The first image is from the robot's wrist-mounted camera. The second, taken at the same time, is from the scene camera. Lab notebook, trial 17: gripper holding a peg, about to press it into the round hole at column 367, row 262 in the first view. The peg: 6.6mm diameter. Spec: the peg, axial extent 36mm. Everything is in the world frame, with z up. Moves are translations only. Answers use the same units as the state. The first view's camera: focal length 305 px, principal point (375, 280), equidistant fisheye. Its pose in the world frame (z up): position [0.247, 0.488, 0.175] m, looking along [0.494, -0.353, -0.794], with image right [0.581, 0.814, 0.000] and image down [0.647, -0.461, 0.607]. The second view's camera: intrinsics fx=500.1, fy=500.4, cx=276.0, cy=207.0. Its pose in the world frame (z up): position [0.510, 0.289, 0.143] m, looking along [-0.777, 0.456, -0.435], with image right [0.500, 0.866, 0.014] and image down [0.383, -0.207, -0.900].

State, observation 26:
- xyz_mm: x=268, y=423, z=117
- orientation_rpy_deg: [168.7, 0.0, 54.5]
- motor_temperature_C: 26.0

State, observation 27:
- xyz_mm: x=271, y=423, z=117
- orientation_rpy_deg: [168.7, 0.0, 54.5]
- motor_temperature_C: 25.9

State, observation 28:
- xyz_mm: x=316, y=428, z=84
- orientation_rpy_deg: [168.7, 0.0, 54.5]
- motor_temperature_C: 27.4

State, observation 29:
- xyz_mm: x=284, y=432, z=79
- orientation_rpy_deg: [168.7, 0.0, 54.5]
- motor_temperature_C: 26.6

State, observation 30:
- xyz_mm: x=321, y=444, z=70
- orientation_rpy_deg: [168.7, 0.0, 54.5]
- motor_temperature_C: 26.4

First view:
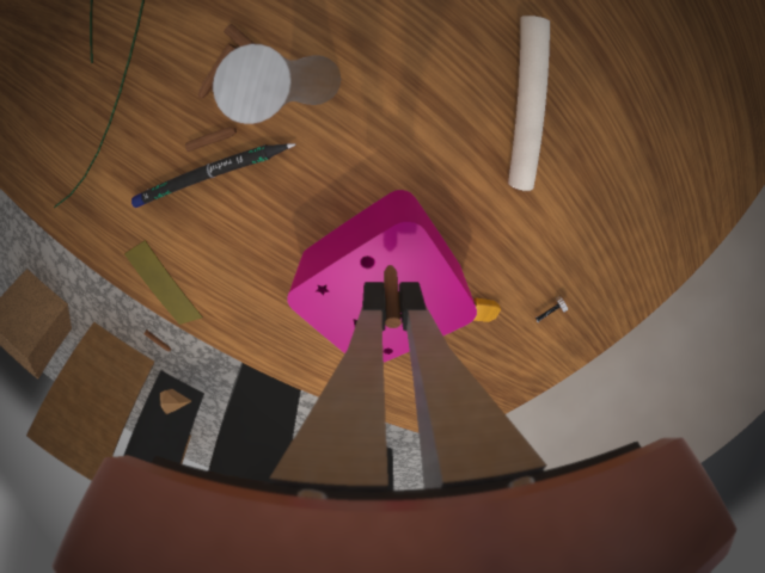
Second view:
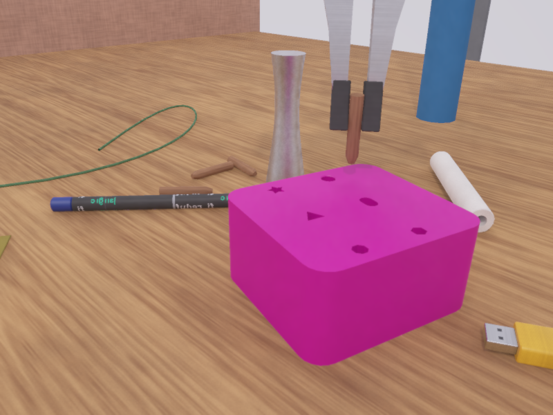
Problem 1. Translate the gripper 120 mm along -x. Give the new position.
x=201, y=444, z=70
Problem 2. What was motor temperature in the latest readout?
26.4 C
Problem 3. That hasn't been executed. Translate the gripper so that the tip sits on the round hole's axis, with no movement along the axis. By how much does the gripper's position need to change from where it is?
x=-4, y=-11, z=0
